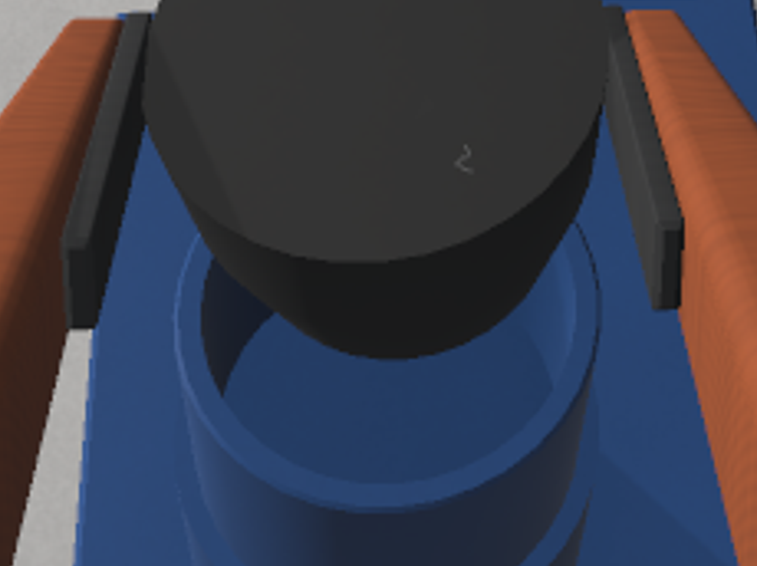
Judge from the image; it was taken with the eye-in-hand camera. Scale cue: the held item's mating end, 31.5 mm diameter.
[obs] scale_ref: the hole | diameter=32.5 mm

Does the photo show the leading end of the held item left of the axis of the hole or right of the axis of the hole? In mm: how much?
Right, 1.0 mm

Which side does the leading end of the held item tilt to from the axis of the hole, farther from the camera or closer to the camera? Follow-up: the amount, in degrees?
Farther, 1 degree

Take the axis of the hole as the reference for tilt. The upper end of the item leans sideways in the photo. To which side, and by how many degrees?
Left, 5°
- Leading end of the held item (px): (403, 214)
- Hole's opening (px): (390, 301)
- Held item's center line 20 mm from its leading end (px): (381, 81)
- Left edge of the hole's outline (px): (201, 304)
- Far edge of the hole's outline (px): (392, 141)
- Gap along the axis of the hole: 15.2 mm
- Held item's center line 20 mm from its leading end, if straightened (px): (405, 77)
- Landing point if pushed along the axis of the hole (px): (401, 303)
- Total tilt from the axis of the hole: 5 degrees
